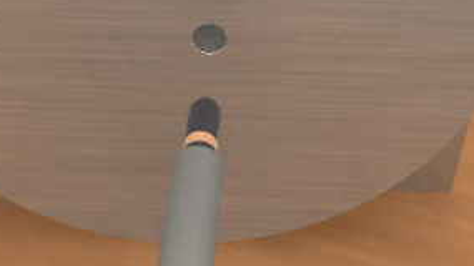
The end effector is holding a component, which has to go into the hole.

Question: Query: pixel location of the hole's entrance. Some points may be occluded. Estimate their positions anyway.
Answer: (209, 39)
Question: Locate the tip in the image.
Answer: (205, 105)
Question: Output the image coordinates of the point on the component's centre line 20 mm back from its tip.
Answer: (191, 221)
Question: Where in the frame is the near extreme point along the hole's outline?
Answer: (209, 24)
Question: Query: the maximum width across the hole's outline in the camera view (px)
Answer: 35 px
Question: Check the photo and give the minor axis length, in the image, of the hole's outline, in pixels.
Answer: 29 px
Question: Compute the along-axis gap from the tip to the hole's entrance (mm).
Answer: 11.4 mm
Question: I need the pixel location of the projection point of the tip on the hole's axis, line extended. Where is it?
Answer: (207, 94)
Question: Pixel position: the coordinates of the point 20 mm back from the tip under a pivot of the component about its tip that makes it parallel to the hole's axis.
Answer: (202, 220)
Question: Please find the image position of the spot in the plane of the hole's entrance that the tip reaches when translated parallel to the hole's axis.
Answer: (207, 49)
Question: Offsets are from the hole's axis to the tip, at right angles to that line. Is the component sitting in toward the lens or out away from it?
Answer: out
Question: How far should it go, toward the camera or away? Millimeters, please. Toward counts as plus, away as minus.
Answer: +1.6 mm
